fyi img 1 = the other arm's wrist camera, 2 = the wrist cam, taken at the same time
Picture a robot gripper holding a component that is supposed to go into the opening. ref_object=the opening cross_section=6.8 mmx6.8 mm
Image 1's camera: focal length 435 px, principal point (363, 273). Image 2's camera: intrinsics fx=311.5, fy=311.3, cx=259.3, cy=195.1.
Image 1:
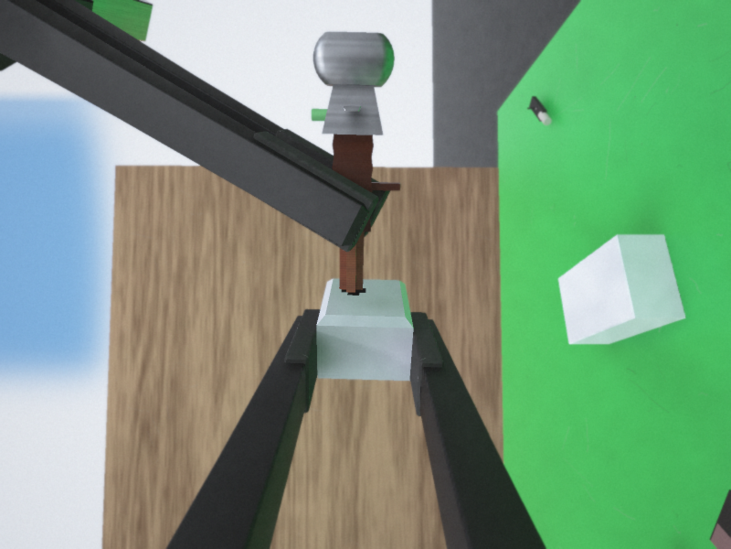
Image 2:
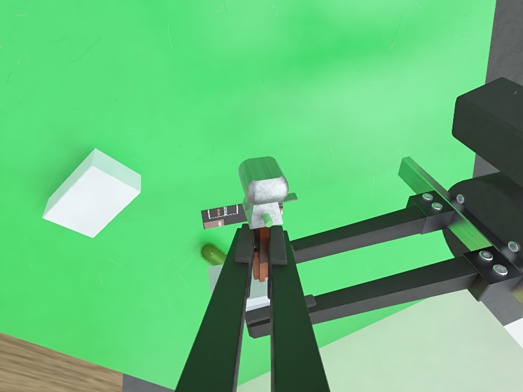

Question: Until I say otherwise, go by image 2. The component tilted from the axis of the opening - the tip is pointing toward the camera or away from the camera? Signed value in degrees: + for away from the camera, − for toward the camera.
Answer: 0
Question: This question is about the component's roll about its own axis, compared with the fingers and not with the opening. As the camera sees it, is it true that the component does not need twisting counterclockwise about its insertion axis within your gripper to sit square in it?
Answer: Yes
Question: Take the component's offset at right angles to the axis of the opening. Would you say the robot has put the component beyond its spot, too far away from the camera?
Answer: Yes
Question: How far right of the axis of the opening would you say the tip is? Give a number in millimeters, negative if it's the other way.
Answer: +11.1
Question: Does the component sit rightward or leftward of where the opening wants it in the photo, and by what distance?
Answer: Rightward, 11.1 mm
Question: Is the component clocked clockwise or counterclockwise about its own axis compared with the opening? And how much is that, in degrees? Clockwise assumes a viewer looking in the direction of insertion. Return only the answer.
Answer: counterclockwise, 1°
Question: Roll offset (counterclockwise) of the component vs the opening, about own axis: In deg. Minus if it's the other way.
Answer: +1
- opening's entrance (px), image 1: (353, 290)
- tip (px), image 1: (351, 287)
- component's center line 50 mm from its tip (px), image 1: (354, 72)
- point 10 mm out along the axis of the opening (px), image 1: (354, 256)
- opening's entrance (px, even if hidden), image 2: (234, 288)
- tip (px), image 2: (260, 276)
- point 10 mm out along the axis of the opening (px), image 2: (234, 274)
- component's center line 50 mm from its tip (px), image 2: (262, 185)
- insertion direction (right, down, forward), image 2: [-0.02, 0.76, 0.65]
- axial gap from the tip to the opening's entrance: 5.5 mm
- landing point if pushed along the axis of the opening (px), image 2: (260, 284)
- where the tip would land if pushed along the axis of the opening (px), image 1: (350, 307)
